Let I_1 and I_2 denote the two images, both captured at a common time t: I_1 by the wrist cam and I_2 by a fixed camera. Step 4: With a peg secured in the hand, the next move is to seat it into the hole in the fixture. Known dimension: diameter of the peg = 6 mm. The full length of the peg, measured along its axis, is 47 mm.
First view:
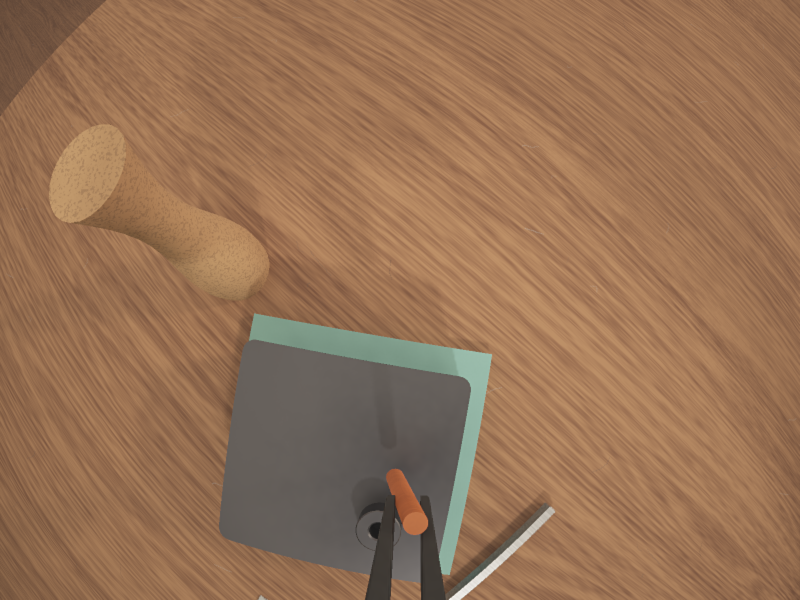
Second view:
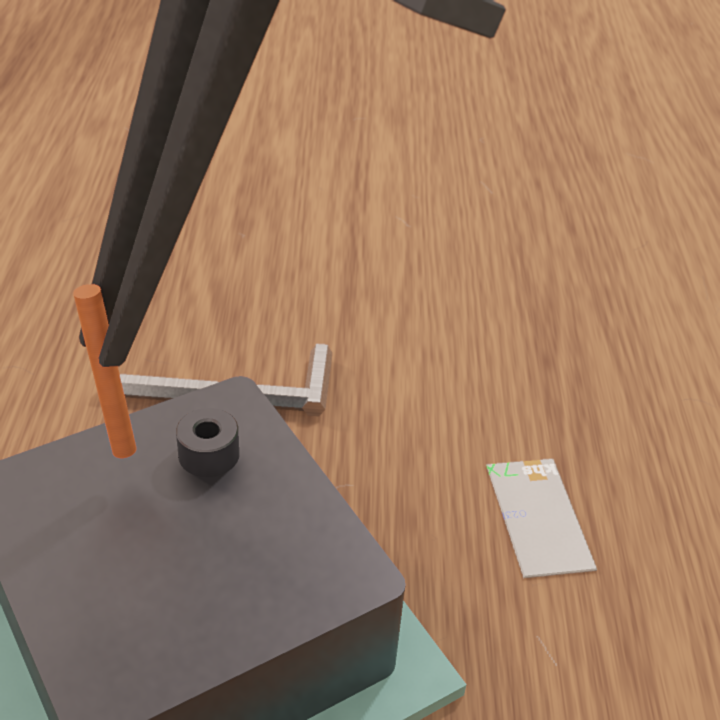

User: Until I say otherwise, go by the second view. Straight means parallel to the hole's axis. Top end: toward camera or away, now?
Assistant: away
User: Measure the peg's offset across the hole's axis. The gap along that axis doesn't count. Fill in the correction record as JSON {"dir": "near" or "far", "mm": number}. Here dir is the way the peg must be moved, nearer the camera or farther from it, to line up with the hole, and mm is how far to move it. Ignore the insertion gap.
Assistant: {"dir": "far", "mm": 4.8}
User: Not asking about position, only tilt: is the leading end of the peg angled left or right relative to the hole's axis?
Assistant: Right
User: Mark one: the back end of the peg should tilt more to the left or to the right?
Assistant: right
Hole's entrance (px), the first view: x=378, y=531
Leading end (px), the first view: x=394, y=477
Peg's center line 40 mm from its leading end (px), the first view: x=411, y=514
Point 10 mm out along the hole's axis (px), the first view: x=375, y=542
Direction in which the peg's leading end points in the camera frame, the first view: [-0.12, 0.16, 0.98]
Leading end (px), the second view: x=124, y=450
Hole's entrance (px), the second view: x=207, y=428
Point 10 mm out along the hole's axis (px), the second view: x=205, y=400
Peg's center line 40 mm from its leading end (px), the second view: x=92, y=317
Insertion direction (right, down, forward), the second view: [-0.05, 0.75, 0.66]
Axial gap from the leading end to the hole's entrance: 0.6 mm
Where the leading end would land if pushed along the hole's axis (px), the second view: x=124, y=452
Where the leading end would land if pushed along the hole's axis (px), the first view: x=394, y=476
